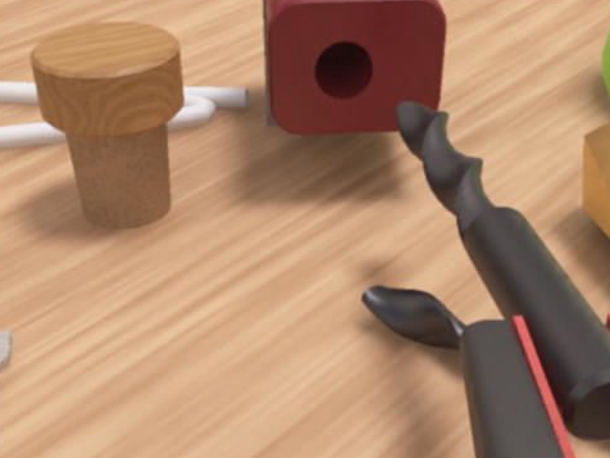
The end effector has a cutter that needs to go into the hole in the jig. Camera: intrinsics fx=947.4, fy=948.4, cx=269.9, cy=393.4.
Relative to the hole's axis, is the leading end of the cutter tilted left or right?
left

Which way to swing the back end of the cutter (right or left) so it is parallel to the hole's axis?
left

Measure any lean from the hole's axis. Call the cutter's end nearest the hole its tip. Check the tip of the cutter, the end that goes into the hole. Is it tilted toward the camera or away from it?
Away from it

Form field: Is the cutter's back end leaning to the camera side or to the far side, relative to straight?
The back end leans 4° to the camera side.
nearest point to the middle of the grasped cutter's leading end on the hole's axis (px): (353, 119)
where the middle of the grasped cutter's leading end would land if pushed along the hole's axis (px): (402, 67)
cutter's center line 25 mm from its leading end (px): (445, 157)
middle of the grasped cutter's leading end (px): (417, 115)
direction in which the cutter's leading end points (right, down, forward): [-0.08, -0.56, 0.83]
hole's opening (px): (343, 70)

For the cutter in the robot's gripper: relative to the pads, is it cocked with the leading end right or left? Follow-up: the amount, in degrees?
left, 4°
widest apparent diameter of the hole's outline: 60 px
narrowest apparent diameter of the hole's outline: 56 px
